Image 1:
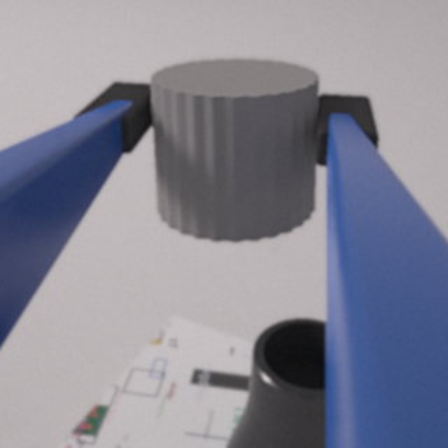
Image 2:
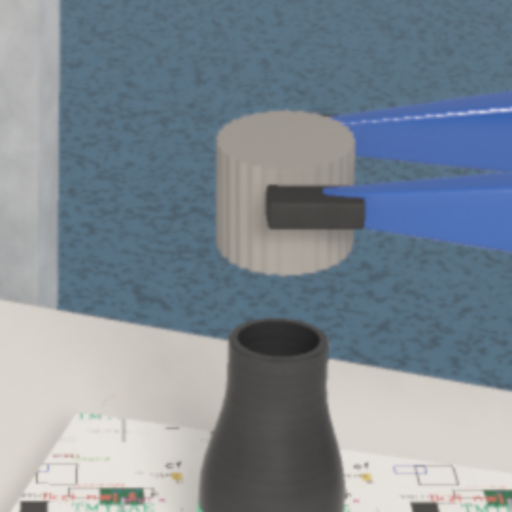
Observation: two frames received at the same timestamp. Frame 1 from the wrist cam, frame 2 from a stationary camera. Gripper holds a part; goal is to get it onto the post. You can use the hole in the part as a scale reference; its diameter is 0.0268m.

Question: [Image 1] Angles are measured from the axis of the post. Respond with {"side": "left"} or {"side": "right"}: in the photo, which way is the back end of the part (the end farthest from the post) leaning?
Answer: {"side": "left"}
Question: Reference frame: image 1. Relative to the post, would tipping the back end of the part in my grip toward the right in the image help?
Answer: Yes
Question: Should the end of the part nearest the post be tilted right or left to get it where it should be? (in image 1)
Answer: left
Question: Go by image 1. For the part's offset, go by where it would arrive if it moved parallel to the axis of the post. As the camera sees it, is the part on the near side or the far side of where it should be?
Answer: the far side
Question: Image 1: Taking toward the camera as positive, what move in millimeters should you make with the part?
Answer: 2 mm
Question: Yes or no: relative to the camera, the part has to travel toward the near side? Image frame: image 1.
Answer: Yes
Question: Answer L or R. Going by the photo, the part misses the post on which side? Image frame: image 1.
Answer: L
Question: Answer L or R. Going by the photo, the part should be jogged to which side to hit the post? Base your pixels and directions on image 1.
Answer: R
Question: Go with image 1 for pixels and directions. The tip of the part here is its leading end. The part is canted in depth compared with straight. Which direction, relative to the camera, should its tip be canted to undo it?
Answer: Away from the camera
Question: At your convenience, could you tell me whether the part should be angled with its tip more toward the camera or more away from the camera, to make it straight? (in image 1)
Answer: Away
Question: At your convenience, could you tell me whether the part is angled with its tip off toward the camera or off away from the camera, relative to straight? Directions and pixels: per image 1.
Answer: Toward
